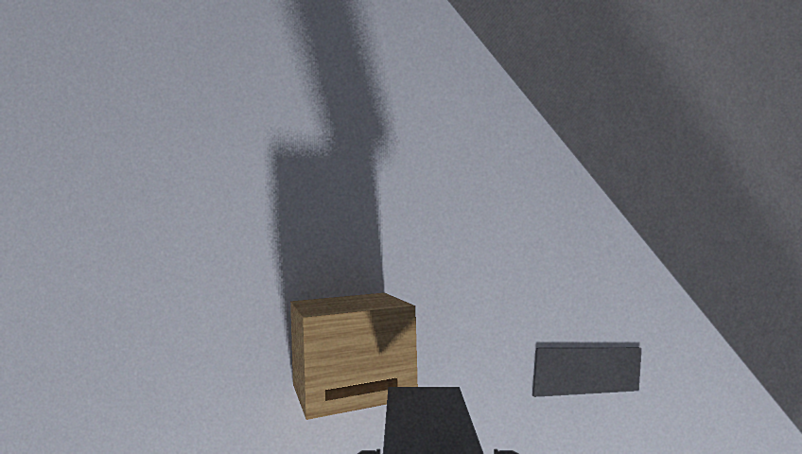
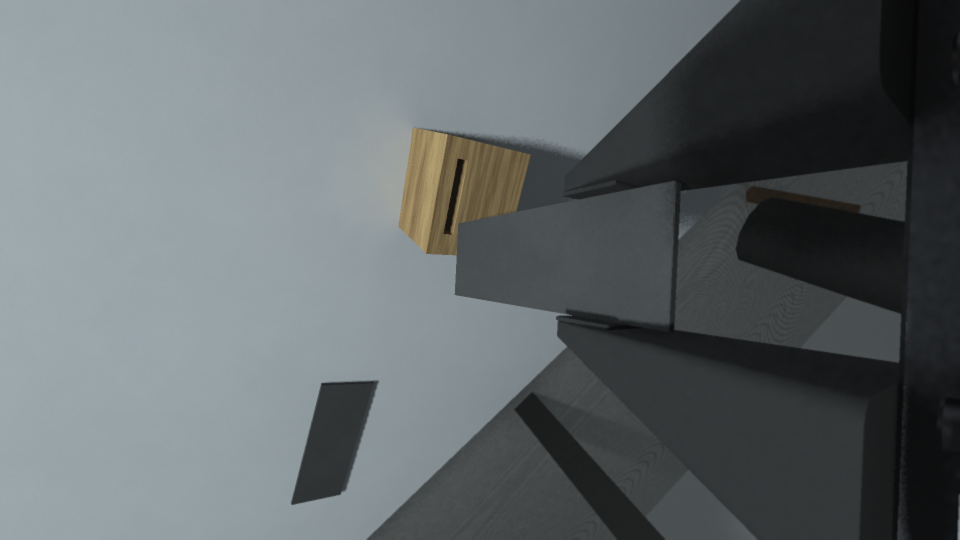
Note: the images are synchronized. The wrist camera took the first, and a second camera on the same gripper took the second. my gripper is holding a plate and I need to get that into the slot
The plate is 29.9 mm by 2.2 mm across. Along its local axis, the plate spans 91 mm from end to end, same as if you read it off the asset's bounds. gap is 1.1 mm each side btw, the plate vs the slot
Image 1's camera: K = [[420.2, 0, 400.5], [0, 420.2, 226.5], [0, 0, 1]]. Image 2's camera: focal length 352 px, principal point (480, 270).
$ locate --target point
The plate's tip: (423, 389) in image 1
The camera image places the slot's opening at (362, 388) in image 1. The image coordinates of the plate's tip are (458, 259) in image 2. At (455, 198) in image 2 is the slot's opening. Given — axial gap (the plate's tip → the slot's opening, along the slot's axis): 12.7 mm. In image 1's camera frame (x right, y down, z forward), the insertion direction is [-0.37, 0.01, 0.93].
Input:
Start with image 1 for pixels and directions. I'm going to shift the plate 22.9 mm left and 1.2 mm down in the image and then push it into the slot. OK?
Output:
No. Tilt the plate's back end 21° right, pivoting on its tip. Then make that move, and slide it straight in.
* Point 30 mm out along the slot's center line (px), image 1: (385, 418)
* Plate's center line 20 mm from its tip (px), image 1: (426, 409)
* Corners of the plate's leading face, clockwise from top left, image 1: (388, 386), (459, 386), (459, 391), (388, 391)
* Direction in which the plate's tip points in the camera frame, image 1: [0.00, 0.00, 1.00]
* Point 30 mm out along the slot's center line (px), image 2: (490, 216)
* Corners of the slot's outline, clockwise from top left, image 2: (458, 158), (467, 160), (452, 234), (443, 233)
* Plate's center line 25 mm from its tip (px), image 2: (491, 258)
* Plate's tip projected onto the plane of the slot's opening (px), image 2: (446, 249)
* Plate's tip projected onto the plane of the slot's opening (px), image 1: (411, 379)
